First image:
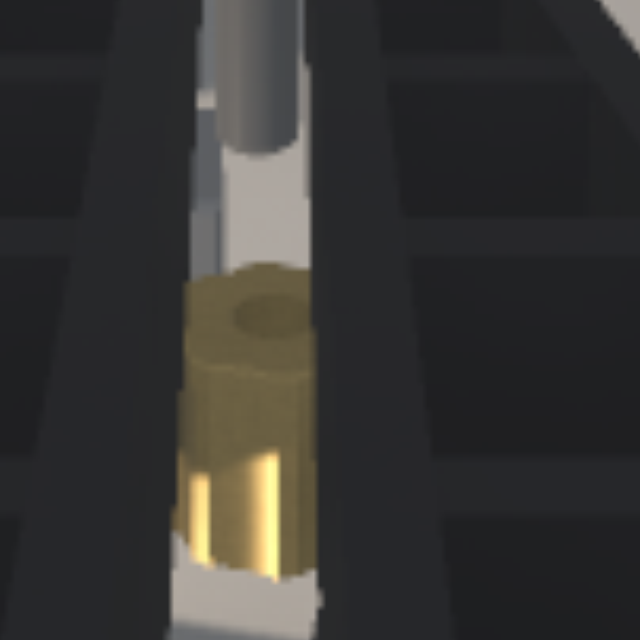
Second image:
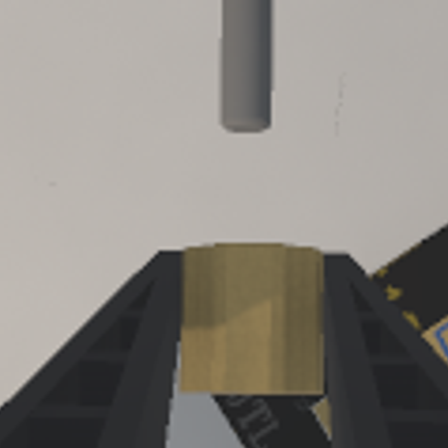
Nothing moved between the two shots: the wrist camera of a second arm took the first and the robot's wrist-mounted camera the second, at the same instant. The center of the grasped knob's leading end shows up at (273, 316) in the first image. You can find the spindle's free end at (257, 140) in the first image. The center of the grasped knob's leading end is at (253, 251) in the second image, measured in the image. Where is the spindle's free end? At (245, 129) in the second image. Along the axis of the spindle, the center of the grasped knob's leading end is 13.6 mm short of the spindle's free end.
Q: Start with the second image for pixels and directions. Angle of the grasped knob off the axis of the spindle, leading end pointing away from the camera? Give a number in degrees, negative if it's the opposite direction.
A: 0
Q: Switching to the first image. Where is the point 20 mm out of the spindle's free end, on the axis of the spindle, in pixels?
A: (257, 397)
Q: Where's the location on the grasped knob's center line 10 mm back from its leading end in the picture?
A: (273, 440)
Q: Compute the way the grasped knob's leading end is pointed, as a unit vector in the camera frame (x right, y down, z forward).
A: [0.00, -0.96, -0.28]
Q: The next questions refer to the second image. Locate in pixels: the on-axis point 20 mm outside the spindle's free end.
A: (243, 308)
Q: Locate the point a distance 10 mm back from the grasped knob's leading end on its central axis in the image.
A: (252, 341)
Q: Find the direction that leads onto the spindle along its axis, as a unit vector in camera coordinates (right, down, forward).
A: [0.01, -0.99, 0.12]
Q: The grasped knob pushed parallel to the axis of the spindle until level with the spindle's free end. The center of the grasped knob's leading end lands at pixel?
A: (255, 130)
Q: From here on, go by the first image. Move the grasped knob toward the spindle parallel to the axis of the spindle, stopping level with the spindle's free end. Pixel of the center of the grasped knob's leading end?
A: (273, 139)
